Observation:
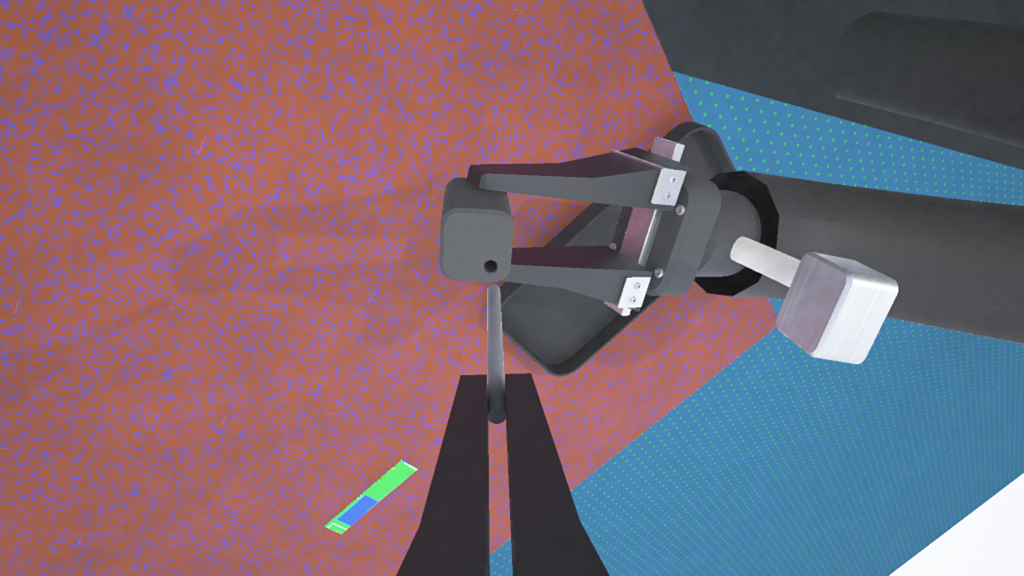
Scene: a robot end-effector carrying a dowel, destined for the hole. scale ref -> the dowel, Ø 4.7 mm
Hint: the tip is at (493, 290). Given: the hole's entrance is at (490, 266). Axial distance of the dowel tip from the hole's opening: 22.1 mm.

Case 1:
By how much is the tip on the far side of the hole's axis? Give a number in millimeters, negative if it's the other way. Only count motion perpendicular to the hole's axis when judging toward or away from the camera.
-0.8
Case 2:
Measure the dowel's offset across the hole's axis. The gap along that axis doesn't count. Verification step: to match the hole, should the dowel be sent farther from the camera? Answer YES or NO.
YES
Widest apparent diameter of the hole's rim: 14 px
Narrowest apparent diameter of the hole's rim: 12 px
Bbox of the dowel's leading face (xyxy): [487, 284, 500, 296]
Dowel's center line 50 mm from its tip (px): (495, 370)
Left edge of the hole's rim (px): (483, 267)
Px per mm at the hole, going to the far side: 2.3
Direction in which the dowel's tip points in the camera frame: [-0.03, -0.44, 0.90]
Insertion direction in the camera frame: [-0.06, -0.45, 0.89]
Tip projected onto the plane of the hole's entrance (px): (491, 265)
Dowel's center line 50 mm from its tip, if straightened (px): (501, 371)
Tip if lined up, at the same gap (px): (492, 292)
